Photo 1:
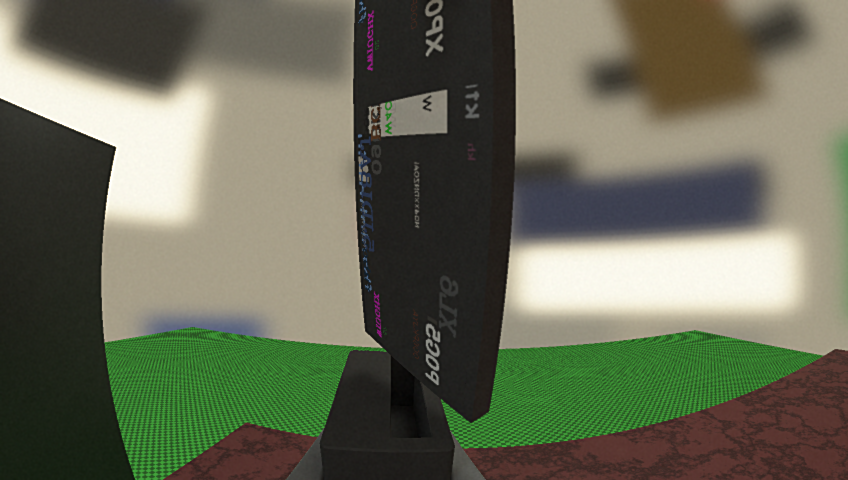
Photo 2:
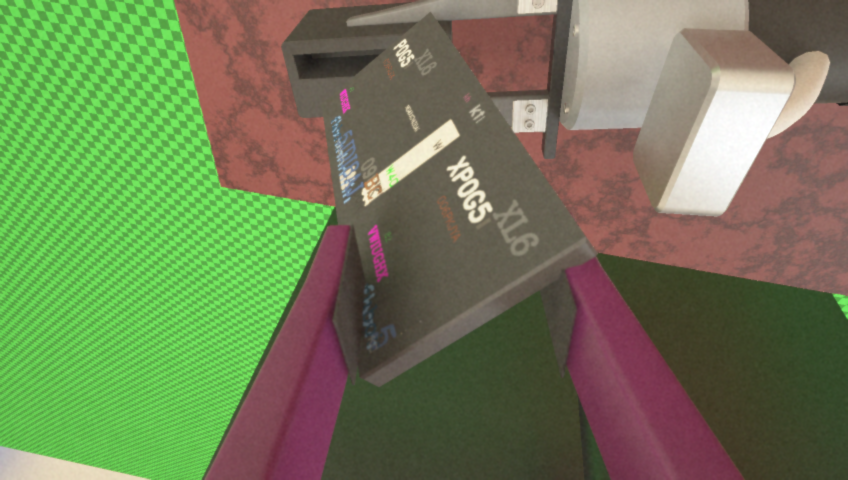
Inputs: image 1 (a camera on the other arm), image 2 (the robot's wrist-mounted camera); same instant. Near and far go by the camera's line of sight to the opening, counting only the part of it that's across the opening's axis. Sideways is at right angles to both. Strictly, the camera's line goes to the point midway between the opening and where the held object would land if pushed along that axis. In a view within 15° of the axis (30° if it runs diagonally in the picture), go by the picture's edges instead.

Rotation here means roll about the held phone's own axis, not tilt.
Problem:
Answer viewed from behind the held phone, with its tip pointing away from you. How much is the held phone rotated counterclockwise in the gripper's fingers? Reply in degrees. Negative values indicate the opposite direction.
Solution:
31
